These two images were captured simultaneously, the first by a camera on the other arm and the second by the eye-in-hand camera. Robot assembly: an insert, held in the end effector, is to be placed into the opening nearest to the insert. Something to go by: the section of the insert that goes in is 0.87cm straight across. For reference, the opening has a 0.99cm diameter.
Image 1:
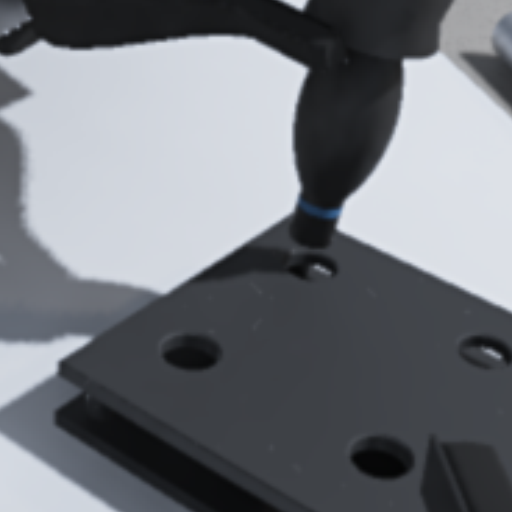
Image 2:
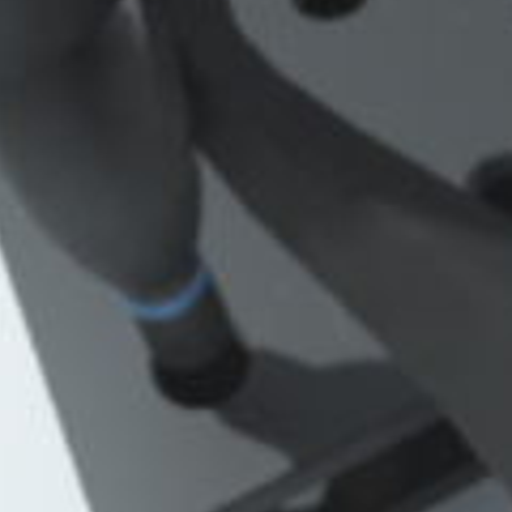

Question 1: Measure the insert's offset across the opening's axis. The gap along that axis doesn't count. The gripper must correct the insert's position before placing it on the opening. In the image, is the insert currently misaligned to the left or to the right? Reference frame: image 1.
To the left
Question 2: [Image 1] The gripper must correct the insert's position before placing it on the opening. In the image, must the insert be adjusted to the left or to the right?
To the right
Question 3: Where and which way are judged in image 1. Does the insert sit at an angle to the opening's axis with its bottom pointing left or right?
Left
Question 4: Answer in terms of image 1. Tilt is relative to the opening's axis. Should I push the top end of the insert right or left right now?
Left
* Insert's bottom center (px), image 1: (309, 236)
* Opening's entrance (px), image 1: (310, 265)
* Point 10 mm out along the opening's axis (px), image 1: (318, 219)
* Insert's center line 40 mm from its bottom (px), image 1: (367, 40)
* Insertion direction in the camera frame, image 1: [-0.06, 0.86, 0.51]
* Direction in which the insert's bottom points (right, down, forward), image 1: [-0.16, 0.83, 0.53]
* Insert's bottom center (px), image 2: (189, 330)
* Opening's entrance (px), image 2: (200, 358)
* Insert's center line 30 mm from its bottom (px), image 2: (69, 92)
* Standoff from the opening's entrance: 5.7 mm
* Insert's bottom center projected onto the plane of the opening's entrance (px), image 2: (205, 368)
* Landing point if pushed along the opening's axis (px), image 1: (305, 262)
